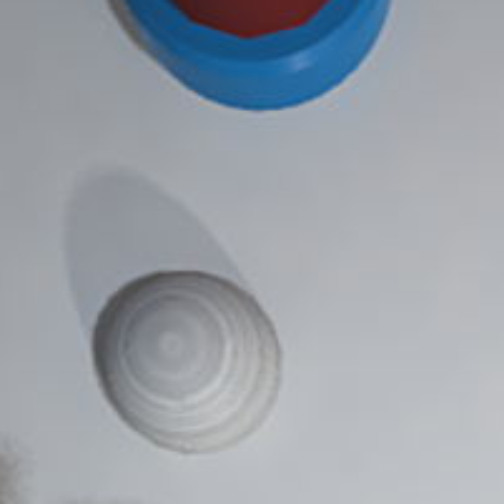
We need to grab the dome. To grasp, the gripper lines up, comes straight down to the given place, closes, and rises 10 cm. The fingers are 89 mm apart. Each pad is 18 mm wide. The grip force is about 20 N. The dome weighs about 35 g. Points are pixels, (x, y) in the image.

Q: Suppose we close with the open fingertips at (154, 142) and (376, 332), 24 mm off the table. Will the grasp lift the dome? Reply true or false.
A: false
